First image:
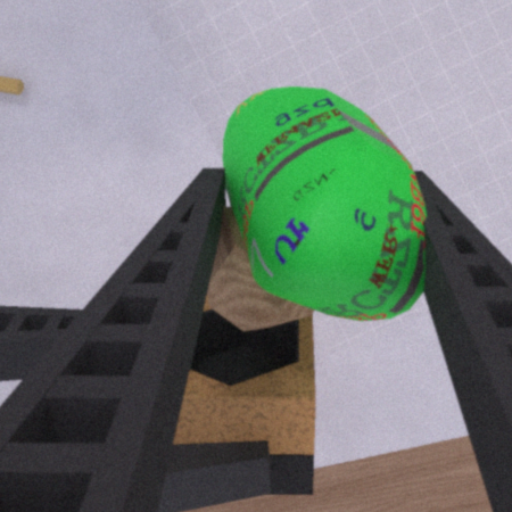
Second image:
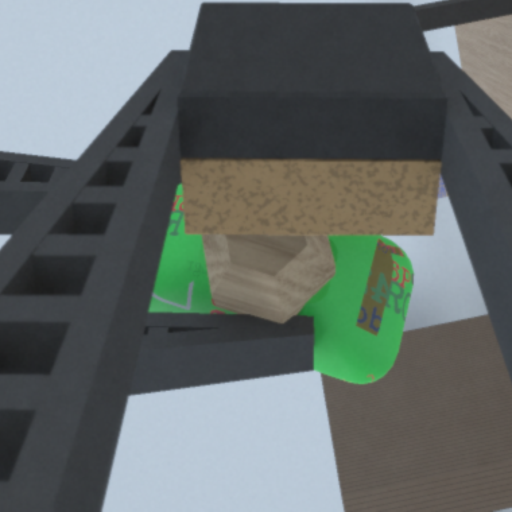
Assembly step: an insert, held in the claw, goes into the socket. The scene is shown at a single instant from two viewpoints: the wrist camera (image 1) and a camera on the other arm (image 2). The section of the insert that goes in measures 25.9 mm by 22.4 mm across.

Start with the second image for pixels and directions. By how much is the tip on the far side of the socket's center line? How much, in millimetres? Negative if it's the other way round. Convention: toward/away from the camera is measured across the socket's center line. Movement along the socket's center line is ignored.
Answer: 0.6
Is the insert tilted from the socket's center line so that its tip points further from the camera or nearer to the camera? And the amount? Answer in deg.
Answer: 33° nearer
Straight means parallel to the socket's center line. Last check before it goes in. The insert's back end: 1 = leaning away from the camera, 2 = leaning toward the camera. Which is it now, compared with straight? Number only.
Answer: 1
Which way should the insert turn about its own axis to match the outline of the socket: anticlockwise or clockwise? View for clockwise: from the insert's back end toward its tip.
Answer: Clockwise
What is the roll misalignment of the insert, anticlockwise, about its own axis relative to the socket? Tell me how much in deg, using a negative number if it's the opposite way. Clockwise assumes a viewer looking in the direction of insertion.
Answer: 18
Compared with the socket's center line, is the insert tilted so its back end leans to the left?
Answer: No
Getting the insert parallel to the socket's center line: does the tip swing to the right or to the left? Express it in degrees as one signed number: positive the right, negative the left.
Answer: 2
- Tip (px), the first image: [236, 304]
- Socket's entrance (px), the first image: [237, 338]
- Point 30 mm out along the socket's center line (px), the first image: [234, 209]
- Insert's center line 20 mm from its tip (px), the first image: [292, 225]
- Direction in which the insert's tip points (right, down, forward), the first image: [-0.56, 0.80, 0.24]
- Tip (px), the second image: [264, 232]
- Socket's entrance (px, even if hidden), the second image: [306, 172]
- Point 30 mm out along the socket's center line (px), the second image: [304, 310]
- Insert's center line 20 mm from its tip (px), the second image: [269, 266]
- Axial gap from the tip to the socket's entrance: 12.9 mm
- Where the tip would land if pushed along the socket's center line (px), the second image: [264, 170]
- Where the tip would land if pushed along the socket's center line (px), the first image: [237, 359]
